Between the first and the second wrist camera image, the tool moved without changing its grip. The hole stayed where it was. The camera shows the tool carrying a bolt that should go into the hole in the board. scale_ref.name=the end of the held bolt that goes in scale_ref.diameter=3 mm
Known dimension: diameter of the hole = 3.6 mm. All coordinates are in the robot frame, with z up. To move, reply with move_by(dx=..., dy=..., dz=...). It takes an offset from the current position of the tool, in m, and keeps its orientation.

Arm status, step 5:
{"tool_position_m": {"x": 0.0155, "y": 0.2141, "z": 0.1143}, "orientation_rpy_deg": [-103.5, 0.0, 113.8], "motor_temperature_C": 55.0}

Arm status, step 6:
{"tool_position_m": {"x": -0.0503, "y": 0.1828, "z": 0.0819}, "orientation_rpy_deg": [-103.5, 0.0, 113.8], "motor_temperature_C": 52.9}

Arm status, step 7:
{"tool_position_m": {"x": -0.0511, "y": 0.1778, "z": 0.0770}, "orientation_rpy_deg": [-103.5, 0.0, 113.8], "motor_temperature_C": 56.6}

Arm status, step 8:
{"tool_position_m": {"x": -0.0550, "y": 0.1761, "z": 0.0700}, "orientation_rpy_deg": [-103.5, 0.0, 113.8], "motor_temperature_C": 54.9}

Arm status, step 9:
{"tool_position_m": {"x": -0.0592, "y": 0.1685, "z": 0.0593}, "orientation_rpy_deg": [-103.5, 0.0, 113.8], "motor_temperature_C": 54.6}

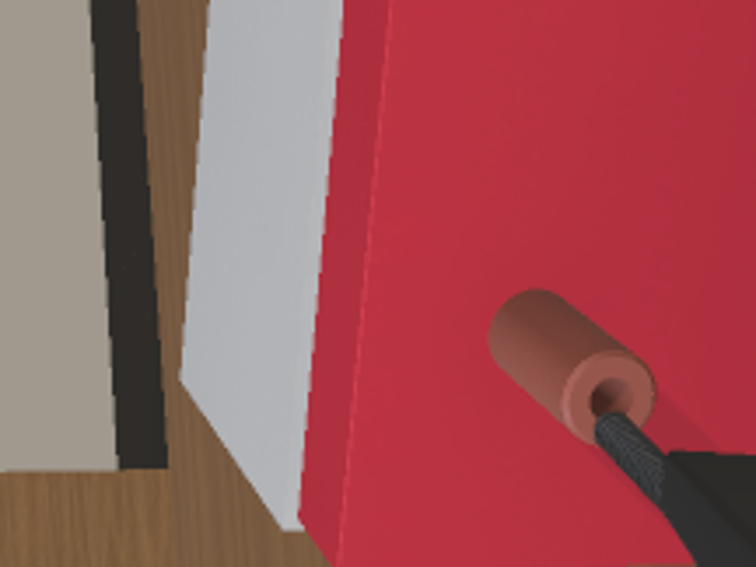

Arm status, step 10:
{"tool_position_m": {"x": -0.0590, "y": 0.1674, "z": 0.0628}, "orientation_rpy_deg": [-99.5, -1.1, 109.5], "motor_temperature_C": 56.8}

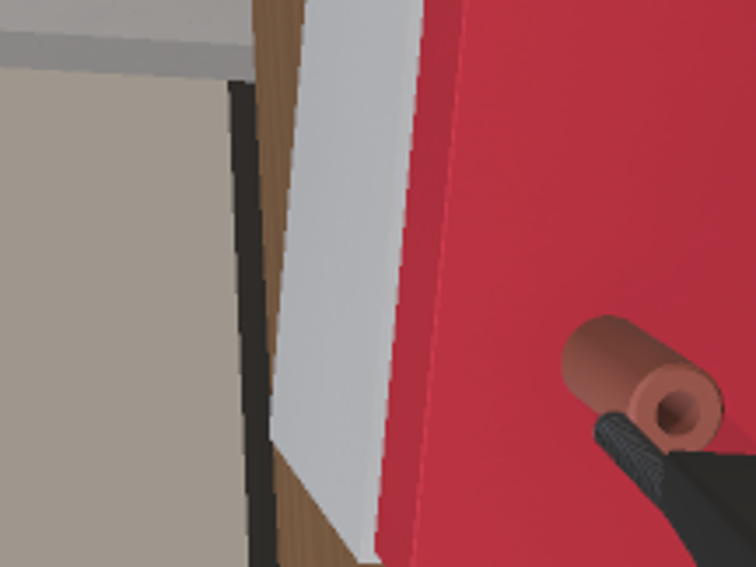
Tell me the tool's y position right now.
0.1674
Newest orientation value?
[-99.5, -1.1, 109.5]
